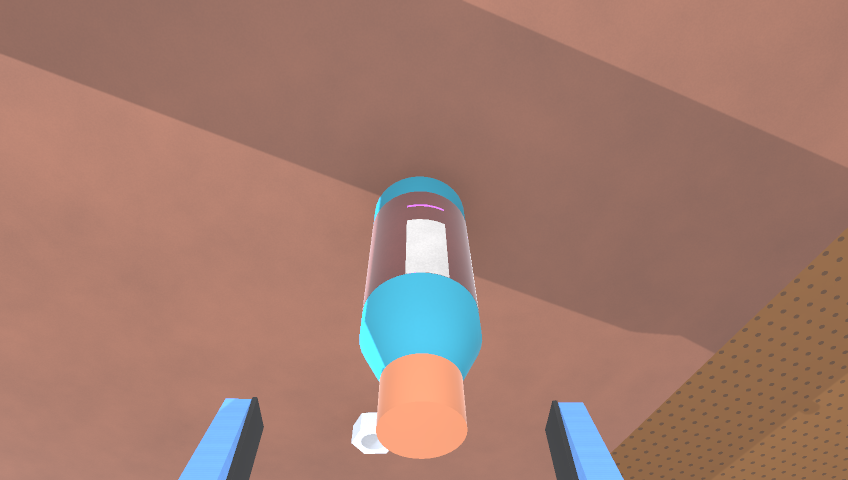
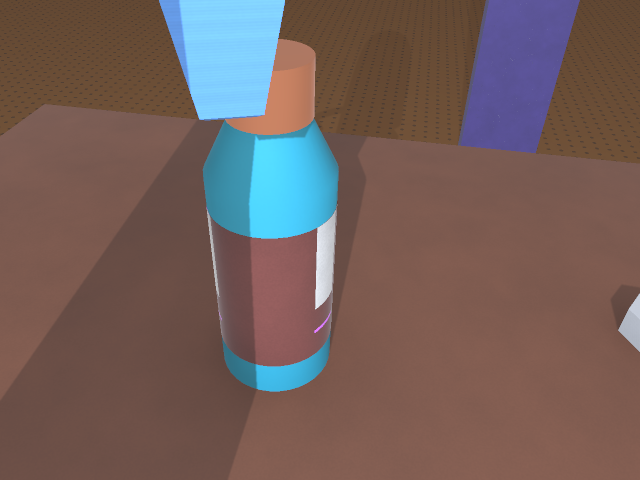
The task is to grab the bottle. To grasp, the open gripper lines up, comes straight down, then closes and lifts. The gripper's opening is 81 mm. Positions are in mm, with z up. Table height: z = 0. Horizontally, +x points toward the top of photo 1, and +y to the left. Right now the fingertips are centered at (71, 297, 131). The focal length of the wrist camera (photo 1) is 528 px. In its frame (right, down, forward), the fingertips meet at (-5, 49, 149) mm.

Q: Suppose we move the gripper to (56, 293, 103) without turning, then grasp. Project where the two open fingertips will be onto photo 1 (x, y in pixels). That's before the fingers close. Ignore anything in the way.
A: (300, 371) and (536, 374)

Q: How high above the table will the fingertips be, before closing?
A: 103 mm

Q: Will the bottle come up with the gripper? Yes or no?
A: Yes
